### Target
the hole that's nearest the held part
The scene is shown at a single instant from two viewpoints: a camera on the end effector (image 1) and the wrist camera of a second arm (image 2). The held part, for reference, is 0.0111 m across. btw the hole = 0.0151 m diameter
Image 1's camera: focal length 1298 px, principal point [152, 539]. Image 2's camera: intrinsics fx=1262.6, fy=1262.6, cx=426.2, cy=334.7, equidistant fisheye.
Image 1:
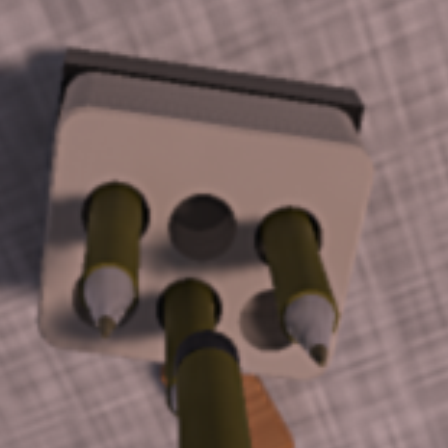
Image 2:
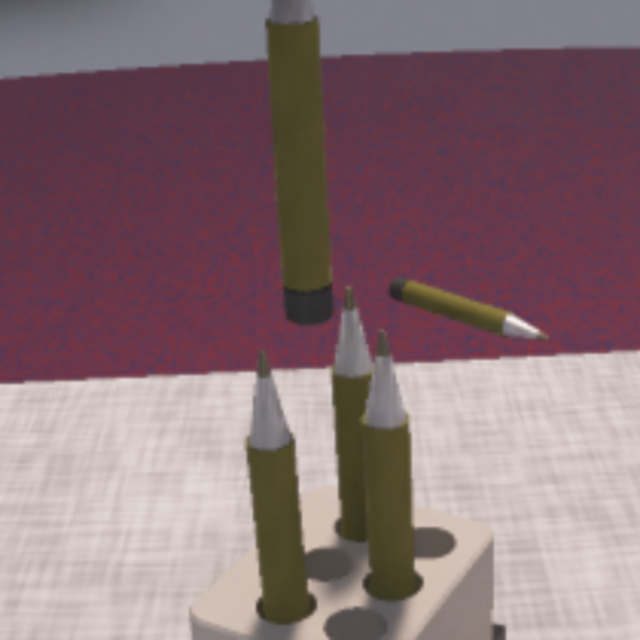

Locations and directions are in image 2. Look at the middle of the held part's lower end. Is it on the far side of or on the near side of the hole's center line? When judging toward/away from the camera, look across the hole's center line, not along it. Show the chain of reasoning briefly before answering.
Image 2: leading end at [309, 317], hole at [325, 563]
Image 1: leading end at [206, 357], hole at [202, 227]
Let g be the gap along the axis, d the offset away from image 2's camera, and s the offset to the right in image 2
s ≈ 0.4 mm
In image 2 it looks 55.0 mm out along the axis: 0.82 g + 0.58 d = 55.0
In image 1 it looks -1.4 mm across the axis (right is positive): 0.95 d + 0.31 s = -1.4
Solving: g = 68.2 mm, d = -1.6 mm
So: near side
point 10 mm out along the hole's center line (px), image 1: [203, 242]
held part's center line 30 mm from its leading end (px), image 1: [213, 435]
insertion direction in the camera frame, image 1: [0.00, -0.52, 0.86]
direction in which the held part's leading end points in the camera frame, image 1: [0.00, -0.52, 0.86]
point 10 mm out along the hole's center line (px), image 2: [323, 531]
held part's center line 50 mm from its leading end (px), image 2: [296, 100]
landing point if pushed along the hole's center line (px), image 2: [327, 567]
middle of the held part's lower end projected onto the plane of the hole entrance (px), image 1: [196, 232]
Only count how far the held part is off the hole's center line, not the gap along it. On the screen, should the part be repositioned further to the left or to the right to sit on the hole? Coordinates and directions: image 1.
It should be repositioned further to the right.
